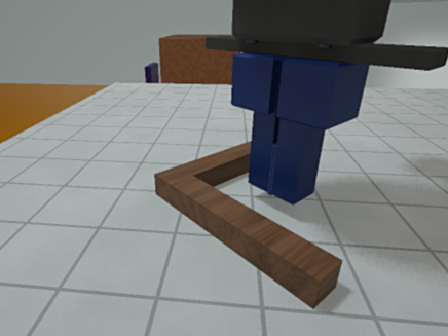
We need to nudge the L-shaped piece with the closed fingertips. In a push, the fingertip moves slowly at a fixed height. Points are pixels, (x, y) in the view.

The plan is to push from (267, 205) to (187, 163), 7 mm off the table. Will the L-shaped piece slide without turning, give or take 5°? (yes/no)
yes

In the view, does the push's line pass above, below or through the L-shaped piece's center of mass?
Through it

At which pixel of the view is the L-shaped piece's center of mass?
(232, 187)

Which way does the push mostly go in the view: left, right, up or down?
left
